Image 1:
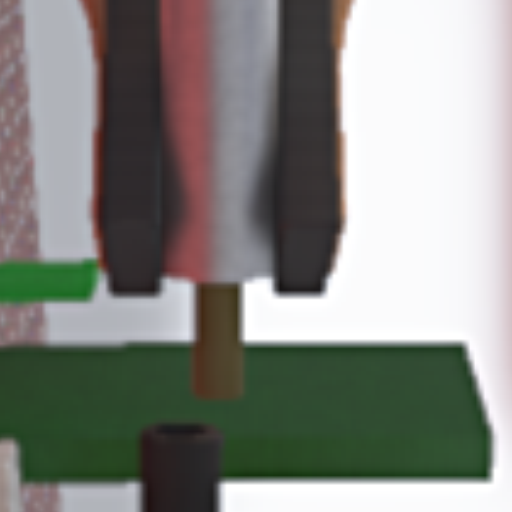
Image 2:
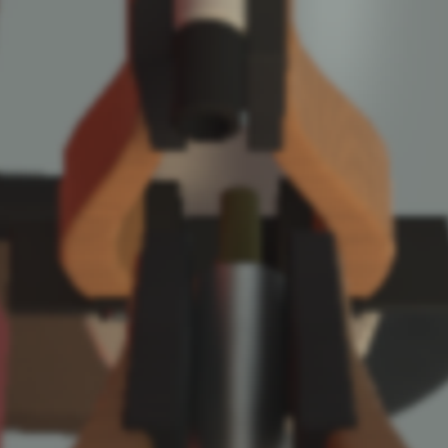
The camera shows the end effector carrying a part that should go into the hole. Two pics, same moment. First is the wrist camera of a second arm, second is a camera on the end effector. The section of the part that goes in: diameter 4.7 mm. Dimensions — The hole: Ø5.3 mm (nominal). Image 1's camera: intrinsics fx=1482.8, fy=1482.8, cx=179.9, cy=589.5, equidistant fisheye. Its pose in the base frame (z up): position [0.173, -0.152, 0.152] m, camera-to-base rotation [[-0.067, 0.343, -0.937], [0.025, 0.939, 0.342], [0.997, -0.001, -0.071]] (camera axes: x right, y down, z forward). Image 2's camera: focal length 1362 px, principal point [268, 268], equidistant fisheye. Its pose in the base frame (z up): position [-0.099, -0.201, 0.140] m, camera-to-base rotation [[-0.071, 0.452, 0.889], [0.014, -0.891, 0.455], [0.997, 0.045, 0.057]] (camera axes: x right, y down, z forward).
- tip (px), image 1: [218, 394]
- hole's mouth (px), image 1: [181, 429]
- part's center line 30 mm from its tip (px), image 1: [219, 72]
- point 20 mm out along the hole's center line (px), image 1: [181, 228]
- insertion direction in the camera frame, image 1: [0.00, 0.94, 0.34]
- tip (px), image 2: [239, 195]
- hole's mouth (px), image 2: [207, 126]
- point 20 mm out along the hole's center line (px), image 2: [205, 285]
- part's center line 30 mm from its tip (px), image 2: [238, 441]
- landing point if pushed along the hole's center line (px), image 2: [239, 158]
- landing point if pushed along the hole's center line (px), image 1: [218, 447]

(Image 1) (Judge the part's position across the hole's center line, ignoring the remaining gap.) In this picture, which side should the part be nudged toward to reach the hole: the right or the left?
It should be nudged toward the left.

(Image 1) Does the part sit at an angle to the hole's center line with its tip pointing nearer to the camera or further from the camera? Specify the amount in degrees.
further, 1°

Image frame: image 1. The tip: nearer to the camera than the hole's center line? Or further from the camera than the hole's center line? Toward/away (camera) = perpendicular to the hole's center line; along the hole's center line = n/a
nearer

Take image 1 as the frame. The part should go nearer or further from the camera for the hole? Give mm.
Further, 6.8 mm.
